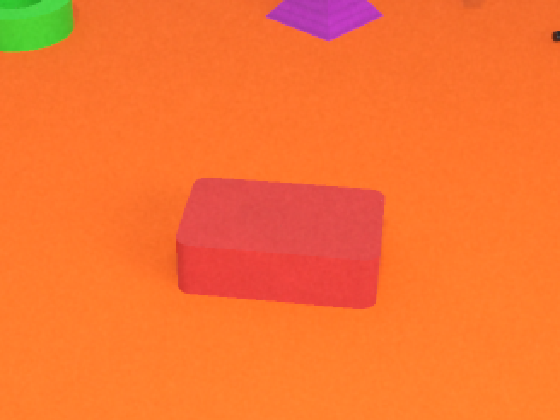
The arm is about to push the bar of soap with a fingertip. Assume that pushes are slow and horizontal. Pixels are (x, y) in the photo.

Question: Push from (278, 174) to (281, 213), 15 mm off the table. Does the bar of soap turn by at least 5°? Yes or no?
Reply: No
